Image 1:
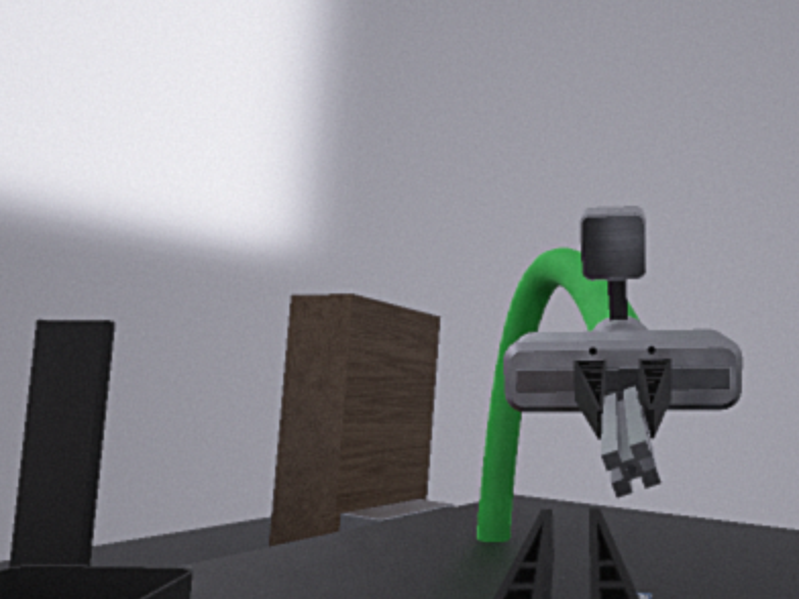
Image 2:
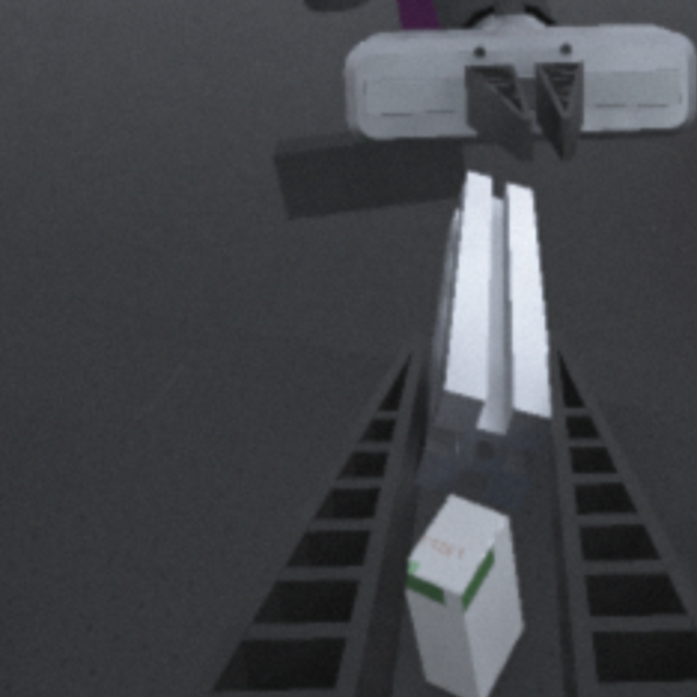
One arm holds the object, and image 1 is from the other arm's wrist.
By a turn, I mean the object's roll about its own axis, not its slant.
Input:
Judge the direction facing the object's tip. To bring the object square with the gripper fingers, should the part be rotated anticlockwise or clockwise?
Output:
clockwise
